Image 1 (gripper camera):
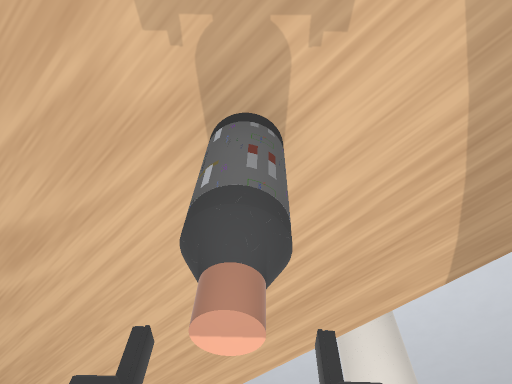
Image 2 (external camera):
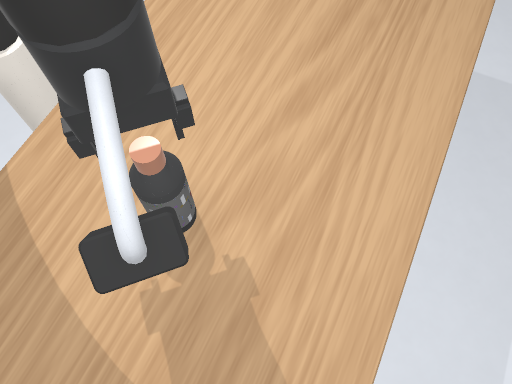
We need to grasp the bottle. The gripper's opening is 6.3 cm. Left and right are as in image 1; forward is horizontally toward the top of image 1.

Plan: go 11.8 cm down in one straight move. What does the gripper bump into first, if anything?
The bottle
